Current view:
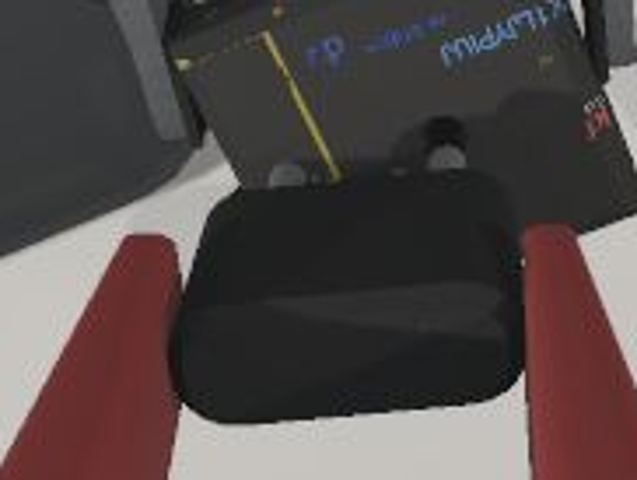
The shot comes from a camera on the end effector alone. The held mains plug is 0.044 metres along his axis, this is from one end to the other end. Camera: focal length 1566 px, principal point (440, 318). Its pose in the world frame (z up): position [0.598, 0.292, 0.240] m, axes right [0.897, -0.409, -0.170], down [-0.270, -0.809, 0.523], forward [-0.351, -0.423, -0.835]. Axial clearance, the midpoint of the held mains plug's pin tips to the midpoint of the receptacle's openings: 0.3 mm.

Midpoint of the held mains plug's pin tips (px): (367, 169)
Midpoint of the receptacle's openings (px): (370, 167)
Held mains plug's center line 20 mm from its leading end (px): (358, 247)
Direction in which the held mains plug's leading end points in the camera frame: [0.01, -0.50, 0.87]
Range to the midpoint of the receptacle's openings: 18.7 cm
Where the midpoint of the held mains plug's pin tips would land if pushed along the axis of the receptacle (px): (367, 168)

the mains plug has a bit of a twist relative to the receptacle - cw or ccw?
cw

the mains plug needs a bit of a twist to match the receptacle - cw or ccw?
ccw

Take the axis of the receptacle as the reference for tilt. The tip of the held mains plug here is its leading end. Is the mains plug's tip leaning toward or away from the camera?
It's leaning toward the camera.

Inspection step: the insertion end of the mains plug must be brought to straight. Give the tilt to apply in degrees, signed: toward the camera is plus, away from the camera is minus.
-2.4°

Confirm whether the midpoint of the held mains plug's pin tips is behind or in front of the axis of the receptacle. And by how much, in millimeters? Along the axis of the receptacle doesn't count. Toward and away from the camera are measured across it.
0.1 mm behind

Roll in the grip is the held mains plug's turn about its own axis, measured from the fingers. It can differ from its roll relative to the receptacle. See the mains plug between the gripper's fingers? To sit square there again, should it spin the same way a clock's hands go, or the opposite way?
It should spin the same way as a clock's hands, by 5.0°.

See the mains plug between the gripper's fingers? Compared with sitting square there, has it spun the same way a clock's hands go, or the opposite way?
It has spun the opposite way to a clock's hands, by 5.0°.

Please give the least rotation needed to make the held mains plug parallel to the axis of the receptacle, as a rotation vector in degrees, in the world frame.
[-2, 1, 0]

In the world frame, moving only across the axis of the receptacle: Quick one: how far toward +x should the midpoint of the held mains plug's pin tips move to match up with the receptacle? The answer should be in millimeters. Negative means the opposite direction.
0.3

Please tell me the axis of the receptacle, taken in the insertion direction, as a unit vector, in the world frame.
[-0.18, 0.00, -0.98]

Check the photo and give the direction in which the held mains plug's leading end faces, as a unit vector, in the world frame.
[-0.16, 0.04, -0.99]
